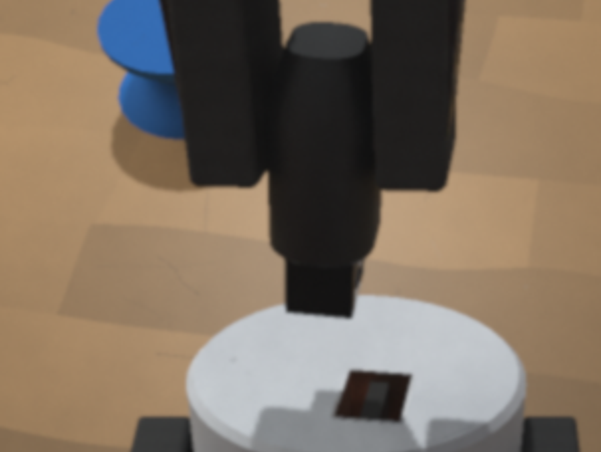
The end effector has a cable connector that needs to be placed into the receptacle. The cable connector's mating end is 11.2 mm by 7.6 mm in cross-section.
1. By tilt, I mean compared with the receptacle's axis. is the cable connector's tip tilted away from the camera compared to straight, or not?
yes

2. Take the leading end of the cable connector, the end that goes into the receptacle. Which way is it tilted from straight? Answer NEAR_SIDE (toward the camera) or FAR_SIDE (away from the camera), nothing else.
FAR_SIDE

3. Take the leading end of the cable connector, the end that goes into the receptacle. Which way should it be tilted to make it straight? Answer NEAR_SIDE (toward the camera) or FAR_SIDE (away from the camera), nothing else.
NEAR_SIDE

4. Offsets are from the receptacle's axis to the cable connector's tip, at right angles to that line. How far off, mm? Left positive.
5.5 mm

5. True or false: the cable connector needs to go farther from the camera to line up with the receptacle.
False

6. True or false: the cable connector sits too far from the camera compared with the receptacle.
True

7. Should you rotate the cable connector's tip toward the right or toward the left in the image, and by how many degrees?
Toward the right, 2°

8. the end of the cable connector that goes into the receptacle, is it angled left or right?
left

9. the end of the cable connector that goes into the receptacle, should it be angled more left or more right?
right
